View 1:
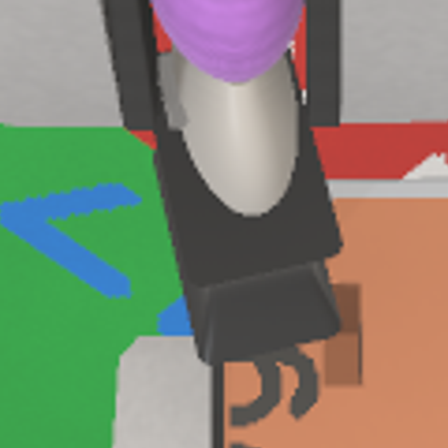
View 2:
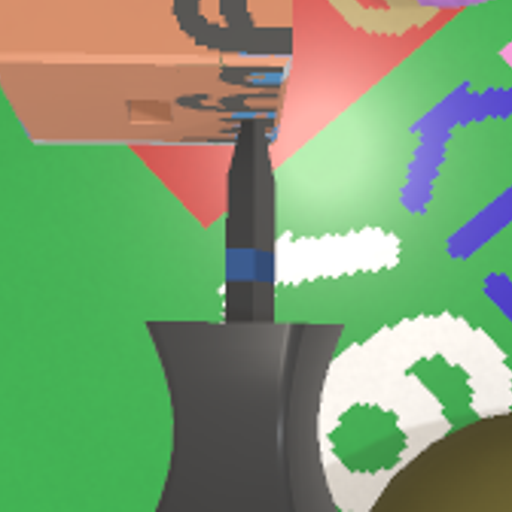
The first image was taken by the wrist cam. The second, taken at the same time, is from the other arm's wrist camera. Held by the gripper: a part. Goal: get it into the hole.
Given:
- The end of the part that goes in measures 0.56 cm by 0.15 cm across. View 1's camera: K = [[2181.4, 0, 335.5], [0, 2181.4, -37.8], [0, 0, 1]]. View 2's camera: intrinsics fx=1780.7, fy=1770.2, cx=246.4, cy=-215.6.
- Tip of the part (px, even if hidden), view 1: [250, 311]
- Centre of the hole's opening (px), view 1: [342, 332]
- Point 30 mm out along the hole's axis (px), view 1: [345, 141]
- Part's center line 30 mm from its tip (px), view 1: [232, 72]
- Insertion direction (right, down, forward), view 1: [0.00, 0.46, 0.89]
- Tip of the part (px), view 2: [252, 122]
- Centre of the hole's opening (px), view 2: [149, 112]
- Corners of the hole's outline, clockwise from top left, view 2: [125, 100], [169, 101], [171, 124], [130, 123]
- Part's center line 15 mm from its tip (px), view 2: [249, 412]
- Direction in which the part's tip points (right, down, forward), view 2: [0.01, -0.96, 0.29]
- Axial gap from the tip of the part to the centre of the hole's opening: 0.2 mm
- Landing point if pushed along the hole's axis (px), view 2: [252, 119]
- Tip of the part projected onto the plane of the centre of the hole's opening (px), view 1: [250, 312]
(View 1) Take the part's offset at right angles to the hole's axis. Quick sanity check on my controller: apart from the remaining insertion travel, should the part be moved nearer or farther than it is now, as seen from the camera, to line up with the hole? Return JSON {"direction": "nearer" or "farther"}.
{"direction": "nearer"}
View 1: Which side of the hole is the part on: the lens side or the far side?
the far side
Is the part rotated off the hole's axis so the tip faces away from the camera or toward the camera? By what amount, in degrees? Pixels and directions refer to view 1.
Toward, 4 deg
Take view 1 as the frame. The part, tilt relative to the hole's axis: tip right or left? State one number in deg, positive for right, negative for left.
0
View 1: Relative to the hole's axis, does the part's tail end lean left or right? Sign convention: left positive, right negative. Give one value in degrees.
0
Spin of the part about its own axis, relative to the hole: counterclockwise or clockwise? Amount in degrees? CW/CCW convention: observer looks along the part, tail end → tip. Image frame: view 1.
Counterclockwise, 13 deg
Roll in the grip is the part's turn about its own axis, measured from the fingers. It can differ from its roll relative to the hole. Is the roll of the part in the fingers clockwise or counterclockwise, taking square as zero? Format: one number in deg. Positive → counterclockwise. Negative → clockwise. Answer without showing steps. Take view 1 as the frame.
13
